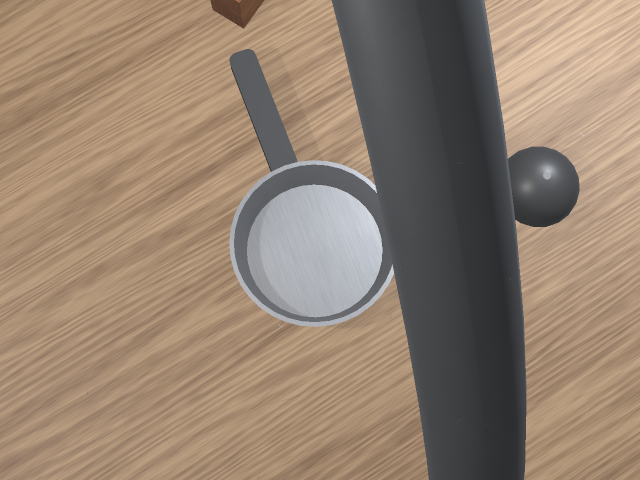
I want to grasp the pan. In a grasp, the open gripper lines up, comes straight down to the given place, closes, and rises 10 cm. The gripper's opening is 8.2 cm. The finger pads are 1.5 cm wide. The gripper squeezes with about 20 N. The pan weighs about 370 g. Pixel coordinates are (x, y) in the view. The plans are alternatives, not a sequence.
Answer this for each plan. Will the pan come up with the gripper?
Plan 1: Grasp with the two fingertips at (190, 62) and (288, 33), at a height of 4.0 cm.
No
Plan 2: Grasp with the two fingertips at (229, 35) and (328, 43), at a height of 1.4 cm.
No
